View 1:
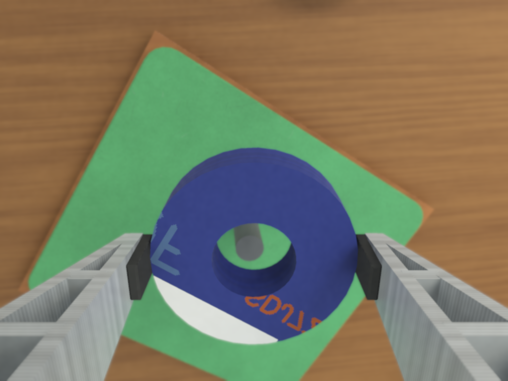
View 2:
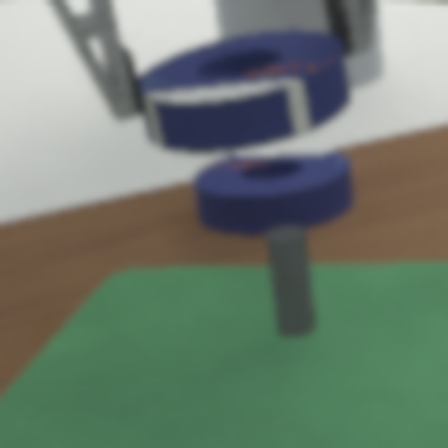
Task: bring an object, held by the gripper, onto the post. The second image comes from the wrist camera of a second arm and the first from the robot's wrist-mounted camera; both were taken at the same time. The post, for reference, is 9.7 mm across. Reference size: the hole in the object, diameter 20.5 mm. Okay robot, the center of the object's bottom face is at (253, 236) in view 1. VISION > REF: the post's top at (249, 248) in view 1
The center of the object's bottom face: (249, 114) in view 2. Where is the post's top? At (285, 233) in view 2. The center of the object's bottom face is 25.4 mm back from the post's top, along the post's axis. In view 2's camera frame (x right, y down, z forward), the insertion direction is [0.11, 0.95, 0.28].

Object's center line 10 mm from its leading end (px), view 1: (253, 255)
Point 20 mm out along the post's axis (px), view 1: (254, 279)
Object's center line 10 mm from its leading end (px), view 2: (241, 75)
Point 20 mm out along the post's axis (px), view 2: (276, 151)
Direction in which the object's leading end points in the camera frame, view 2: [0.17, 0.92, 0.34]
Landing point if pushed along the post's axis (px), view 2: (261, 214)
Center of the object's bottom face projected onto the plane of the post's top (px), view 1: (247, 203)

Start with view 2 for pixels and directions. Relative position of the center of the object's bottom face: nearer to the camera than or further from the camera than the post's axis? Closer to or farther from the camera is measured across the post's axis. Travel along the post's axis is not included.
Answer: Further

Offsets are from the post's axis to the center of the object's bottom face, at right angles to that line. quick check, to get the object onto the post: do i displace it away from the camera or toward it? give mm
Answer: toward the camera, 16 mm

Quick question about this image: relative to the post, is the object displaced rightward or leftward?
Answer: It's displaced leftward.

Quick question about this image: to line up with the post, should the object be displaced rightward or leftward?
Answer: It should be displaced rightward.

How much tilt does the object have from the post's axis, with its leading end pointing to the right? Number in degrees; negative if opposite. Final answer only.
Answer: 4

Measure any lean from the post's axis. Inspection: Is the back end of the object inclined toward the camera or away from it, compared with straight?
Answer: The back end is inclined 4° toward the camera.

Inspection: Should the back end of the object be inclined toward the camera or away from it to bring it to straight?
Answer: The back end should be inclined 4° away from the camera.

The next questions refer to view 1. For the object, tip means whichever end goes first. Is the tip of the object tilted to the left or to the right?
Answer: The tip is tilted to the right.

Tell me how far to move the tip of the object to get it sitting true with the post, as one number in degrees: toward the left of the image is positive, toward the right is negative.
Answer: 5°

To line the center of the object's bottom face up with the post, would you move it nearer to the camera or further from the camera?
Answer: Further

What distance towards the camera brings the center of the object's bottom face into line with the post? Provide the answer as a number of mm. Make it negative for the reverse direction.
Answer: -16
